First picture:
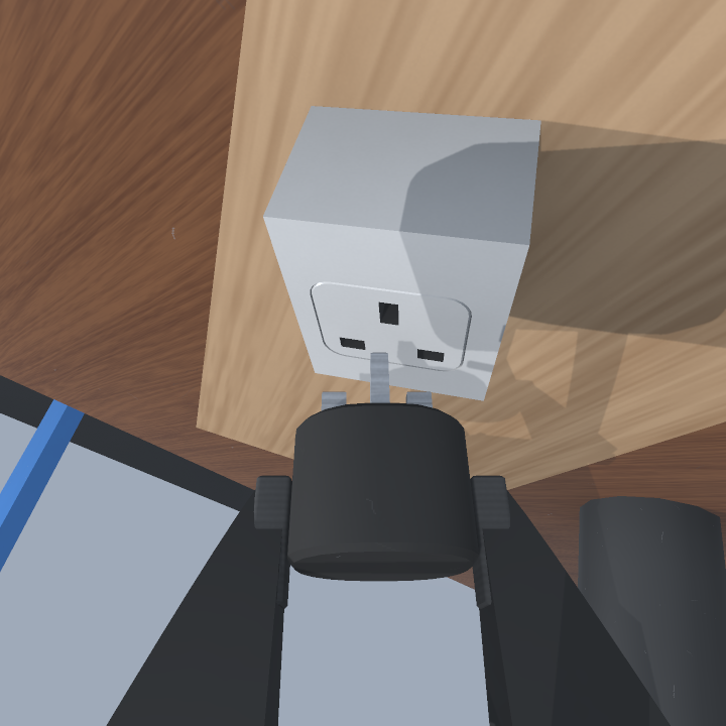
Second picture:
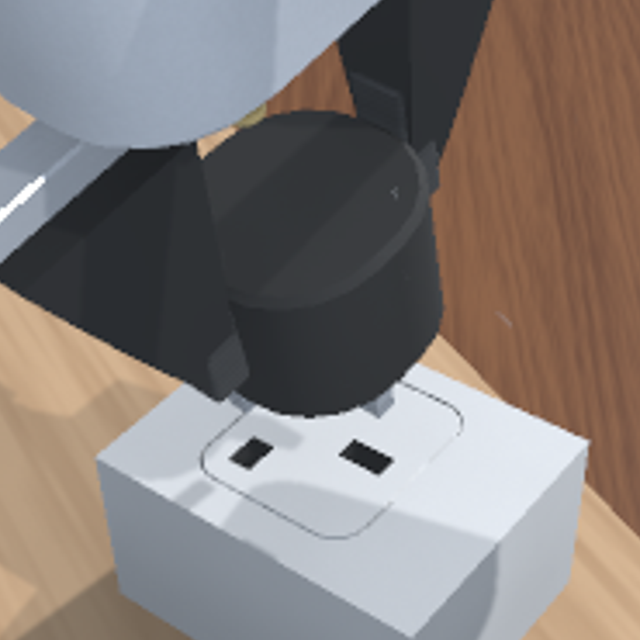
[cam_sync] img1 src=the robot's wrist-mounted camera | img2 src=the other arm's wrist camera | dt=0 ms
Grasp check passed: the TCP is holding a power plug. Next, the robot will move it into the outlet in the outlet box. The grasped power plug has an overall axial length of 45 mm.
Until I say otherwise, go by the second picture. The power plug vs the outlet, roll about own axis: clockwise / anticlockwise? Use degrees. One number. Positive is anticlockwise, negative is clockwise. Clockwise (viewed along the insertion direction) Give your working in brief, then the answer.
Across its leading end, its midline runs from (280, 437) to (388, 326)
Matched to the outlet, that would run from (285, 440) to (382, 324)
So it's rolled about 5° clockwise
Final answer: -5

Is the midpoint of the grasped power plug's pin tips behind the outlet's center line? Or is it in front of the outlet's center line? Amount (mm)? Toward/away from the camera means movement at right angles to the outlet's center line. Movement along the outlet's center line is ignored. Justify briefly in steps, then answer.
The second picture: leading end at (335, 381), outlet at (331, 440)
The first picture: leading end at (377, 376), outlet at (389, 330)
Let g be the gap along the axis, d the offset away from the second picture's camera, and s the offset to the right in the second picture
s ≈ 0.8 mm
In the second picture it looks 10.0 mm out along the axis: 0.72 g + 0.69 d = 10.0
In the first picture it looks -0.4 mm across the axis (right is positive): -0.68 d - 0.73 s = -0.4
Solving: g = 14.1 mm, d = -0.3 mm
Final answer: 0.3 mm in front

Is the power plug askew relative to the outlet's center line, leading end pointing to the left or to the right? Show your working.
Leading end at (335, 381)
30 mm back along its center line: (307, 264)
If it were straight, that would be at (331, 237)
The difference has a component of 24.5 px to the left
At about 6.48 px/mm, that's 24.5 / 6.48 = 3.8 mm
Its rear end leans asin(3.8 / 30) = 7° that way, so its leading end points to the right
Final answer: Right

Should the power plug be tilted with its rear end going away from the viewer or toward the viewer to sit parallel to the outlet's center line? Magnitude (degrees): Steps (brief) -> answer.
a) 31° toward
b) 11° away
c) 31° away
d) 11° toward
Leading end at (335, 381)
30 mm back along its center line: (307, 264)
If it were straight, that would be at (331, 237)
The difference has a component of 22.5 px toward the viewer
At about 3.88 px/mm, that's 22.5 / 3.88 = 5.8 mm
Its rear end leans asin(5.8 / 30) = 11° that way, so its leading end points away from the viewer
Final answer: b

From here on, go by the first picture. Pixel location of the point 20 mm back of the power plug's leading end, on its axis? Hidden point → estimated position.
(379, 453)

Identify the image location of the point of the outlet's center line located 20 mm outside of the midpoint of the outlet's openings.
(373, 398)

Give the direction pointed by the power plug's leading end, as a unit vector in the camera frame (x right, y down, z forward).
[0.00, -0.86, 0.51]

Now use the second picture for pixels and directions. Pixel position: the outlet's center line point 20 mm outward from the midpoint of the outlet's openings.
(329, 354)

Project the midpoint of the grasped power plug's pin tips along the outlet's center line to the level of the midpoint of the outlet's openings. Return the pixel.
(336, 441)

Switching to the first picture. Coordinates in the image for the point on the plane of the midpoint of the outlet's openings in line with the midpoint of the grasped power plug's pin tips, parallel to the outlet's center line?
(389, 328)

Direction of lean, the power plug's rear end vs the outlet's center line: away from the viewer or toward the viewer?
Toward
